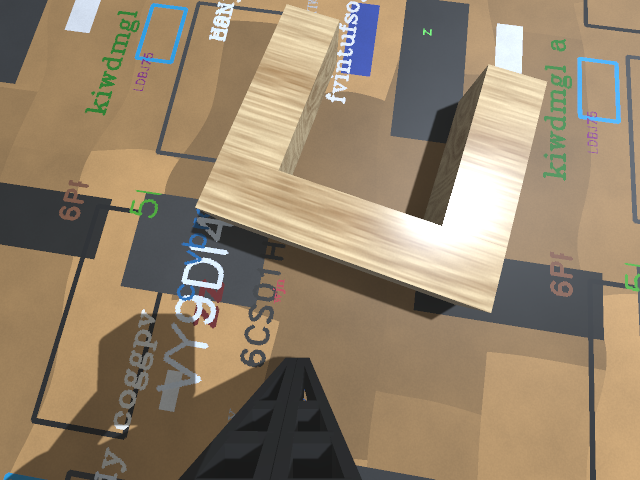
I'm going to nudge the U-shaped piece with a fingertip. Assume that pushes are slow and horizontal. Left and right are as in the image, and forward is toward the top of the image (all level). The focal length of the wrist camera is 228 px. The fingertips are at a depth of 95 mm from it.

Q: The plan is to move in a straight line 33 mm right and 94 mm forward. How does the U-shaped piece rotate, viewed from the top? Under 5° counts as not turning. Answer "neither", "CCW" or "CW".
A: neither

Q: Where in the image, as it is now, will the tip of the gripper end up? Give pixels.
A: (368, 156)

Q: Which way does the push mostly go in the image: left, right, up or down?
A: up

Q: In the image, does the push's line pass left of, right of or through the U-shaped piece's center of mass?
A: Through it
